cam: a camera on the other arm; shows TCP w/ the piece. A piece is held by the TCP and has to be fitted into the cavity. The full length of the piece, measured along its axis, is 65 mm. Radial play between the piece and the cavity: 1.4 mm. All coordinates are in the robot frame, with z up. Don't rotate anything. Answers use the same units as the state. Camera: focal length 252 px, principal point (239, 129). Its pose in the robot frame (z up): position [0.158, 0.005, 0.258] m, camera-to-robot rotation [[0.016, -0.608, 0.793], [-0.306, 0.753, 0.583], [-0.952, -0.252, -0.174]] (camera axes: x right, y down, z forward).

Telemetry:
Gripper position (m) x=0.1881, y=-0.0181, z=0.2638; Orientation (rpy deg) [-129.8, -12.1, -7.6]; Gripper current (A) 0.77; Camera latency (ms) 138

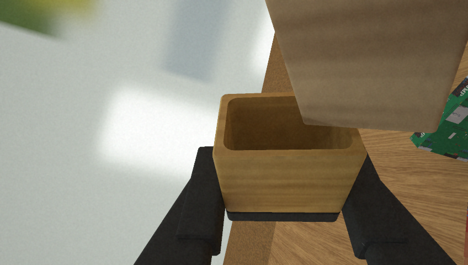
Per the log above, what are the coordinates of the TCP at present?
x=0.1881, y=-0.0181, z=0.2638
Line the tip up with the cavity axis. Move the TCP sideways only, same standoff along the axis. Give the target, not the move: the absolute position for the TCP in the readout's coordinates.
x=0.1881, y=-0.0124, z=0.2779
